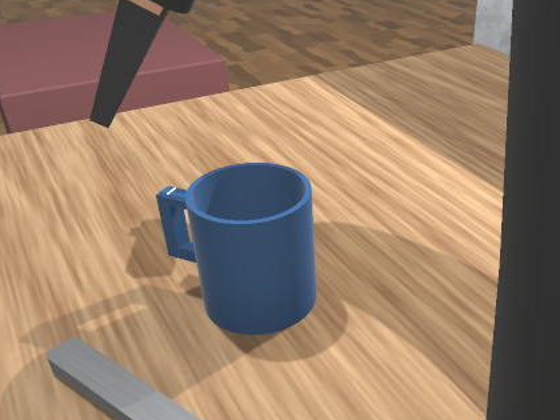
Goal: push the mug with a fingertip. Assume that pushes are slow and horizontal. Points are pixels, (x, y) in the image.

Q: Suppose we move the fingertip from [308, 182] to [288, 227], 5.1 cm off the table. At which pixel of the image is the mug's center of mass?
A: [247, 252]

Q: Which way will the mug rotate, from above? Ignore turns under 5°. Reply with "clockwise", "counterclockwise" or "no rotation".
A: clockwise
